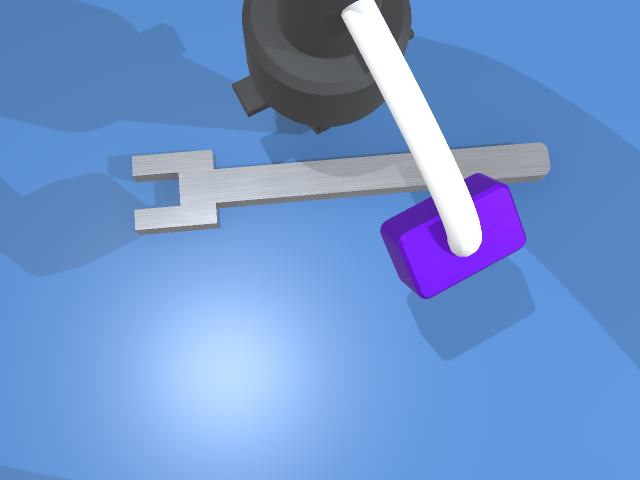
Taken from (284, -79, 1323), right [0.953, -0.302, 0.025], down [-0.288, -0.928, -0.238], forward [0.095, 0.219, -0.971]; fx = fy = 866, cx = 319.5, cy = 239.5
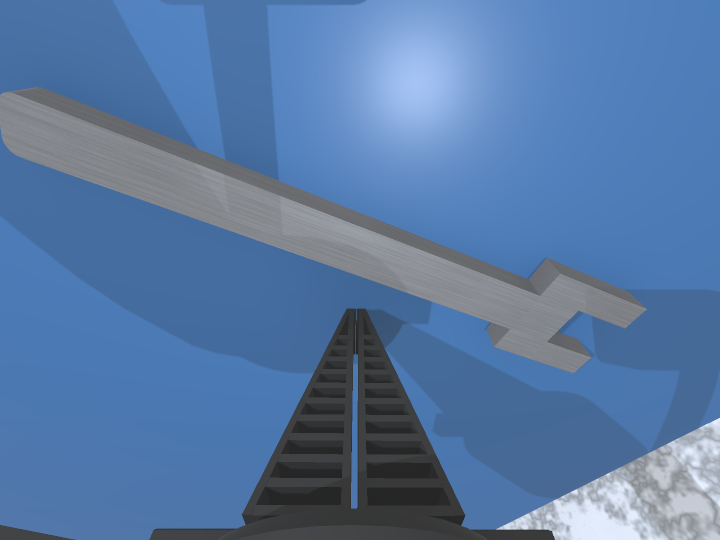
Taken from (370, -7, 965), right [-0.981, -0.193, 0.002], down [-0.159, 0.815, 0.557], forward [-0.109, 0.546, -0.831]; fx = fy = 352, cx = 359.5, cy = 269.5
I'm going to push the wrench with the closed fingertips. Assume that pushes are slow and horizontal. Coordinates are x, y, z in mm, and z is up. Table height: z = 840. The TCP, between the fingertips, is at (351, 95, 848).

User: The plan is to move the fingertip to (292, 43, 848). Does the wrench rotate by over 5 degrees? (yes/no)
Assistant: yes

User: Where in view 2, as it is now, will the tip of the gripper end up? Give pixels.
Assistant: (533, 238)

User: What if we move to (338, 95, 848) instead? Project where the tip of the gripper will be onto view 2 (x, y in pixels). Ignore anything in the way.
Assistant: (385, 321)

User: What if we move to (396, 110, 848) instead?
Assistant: (251, 328)
